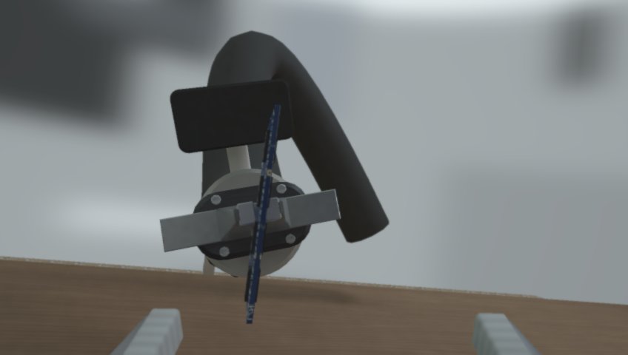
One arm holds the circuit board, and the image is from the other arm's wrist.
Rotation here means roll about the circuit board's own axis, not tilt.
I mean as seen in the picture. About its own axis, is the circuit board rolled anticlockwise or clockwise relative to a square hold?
Clockwise
